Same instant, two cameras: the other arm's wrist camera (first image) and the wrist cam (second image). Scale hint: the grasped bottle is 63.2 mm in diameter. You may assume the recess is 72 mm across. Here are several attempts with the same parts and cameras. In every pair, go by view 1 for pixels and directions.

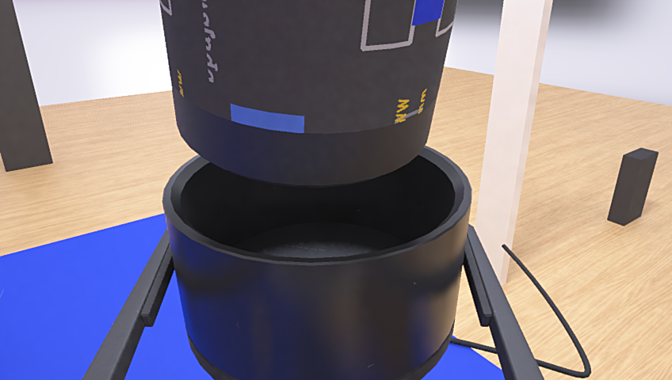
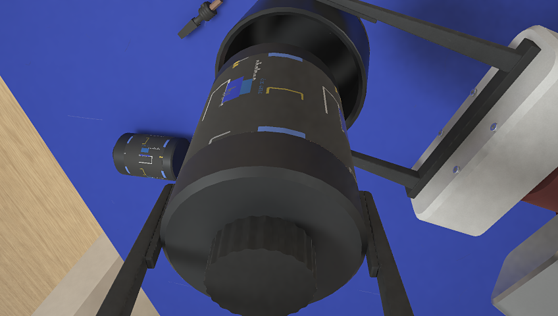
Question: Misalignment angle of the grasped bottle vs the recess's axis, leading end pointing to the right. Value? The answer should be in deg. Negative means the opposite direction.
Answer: -4
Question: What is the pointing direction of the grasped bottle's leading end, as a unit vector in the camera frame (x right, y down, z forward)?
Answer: [-0.08, 0.80, 0.59]

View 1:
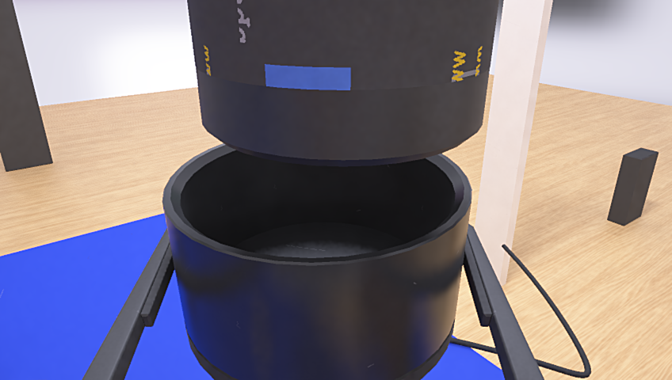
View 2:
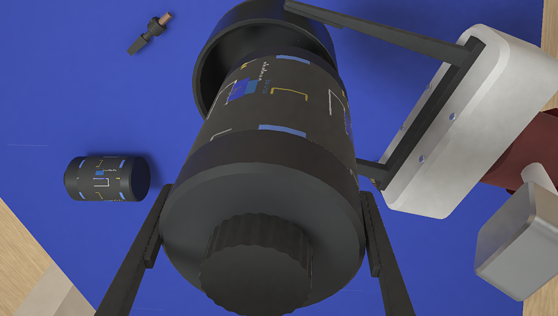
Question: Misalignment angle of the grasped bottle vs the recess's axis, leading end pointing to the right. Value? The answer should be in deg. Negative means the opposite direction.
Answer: 0
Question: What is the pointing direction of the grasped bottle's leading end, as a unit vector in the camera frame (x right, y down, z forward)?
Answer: [0.00, 0.91, 0.42]

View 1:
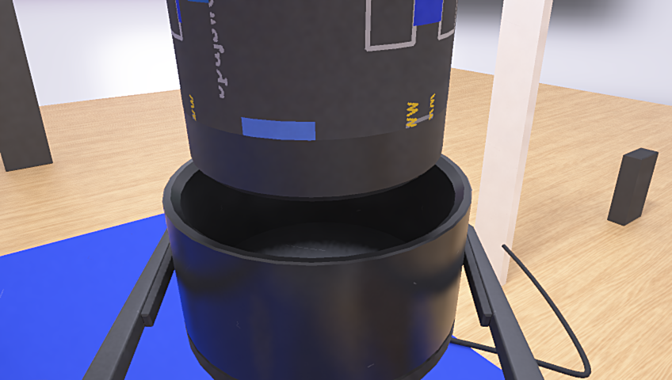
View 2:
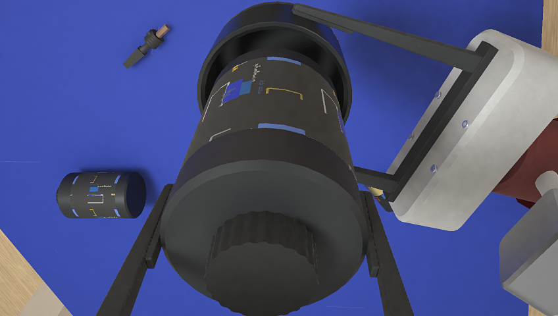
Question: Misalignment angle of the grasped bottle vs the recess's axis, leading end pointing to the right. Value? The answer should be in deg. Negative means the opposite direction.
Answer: 0
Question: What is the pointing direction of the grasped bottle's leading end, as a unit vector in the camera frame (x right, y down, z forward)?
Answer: [0.00, 0.89, 0.46]

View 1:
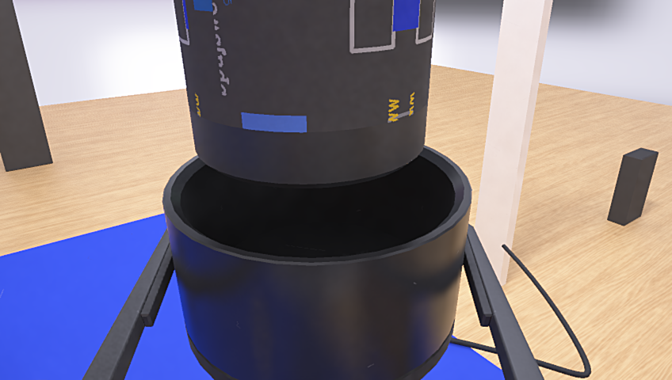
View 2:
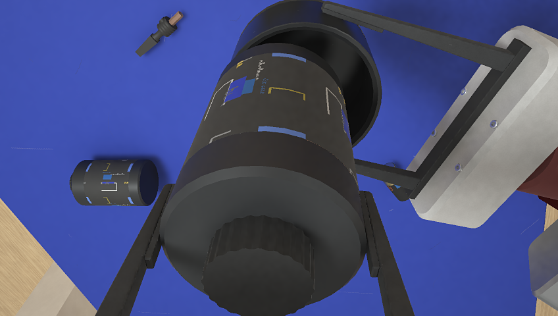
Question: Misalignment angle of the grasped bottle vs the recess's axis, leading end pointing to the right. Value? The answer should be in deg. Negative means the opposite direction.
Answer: 0
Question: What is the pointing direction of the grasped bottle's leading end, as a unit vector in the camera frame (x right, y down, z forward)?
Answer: [0.00, 0.90, 0.44]

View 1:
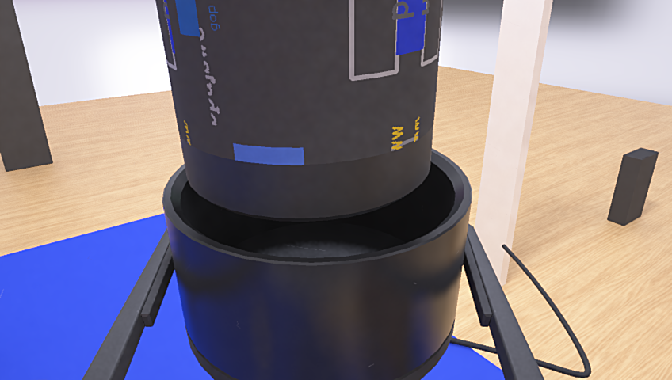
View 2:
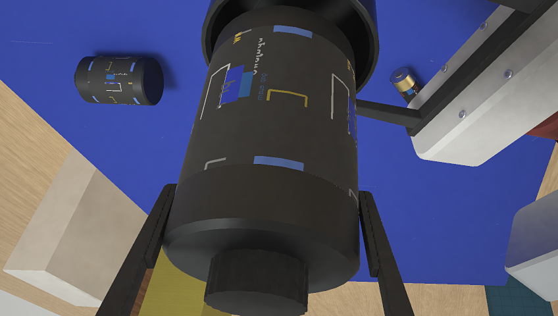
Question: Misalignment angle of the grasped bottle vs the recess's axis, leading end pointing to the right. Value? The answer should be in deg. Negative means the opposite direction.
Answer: 1
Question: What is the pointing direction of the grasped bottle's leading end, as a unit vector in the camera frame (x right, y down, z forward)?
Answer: [0.02, 0.89, 0.45]

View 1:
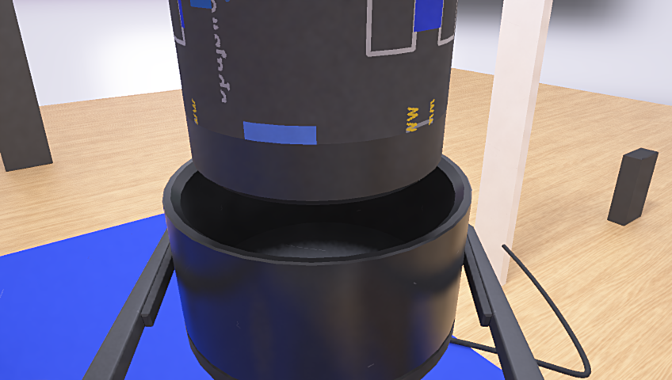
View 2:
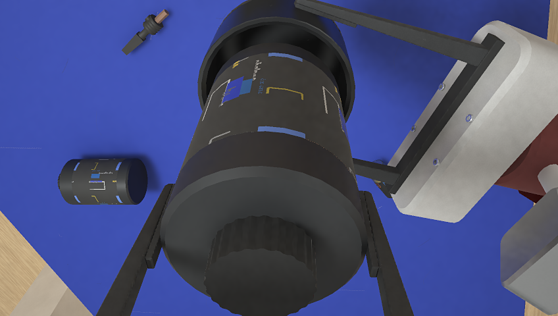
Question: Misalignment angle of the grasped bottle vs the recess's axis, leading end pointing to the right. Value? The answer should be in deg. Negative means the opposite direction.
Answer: 0
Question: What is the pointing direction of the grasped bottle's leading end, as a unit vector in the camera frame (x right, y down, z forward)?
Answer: [0.00, 0.89, 0.45]
